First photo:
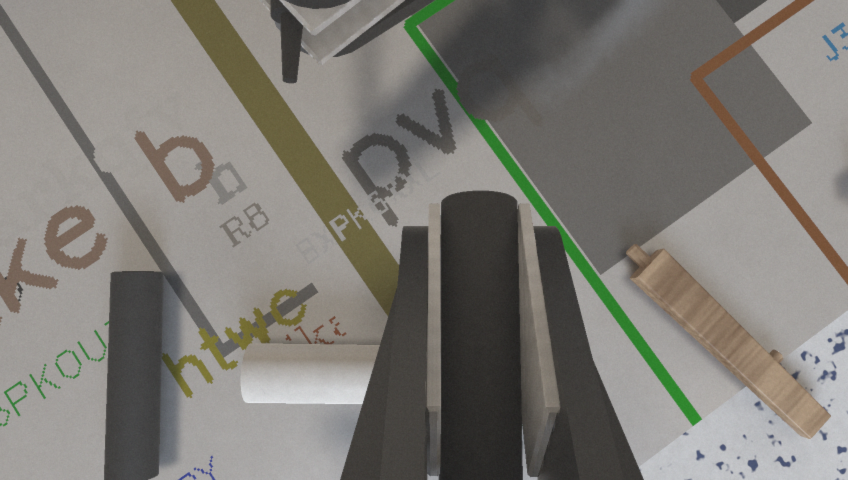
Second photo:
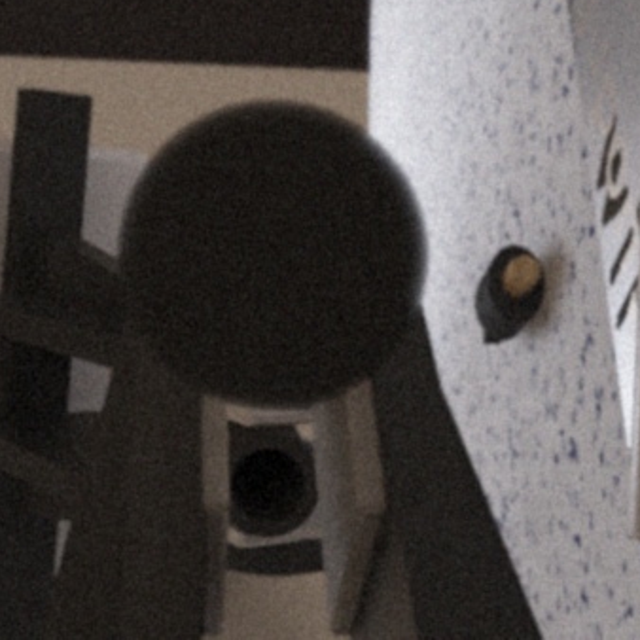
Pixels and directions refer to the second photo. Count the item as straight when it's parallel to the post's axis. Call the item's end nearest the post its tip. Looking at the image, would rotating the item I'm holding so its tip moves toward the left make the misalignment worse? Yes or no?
No
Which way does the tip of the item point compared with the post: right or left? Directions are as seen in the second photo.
Right
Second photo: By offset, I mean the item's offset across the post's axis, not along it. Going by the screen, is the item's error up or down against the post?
The error is down on the screen.
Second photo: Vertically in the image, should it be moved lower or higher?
Higher
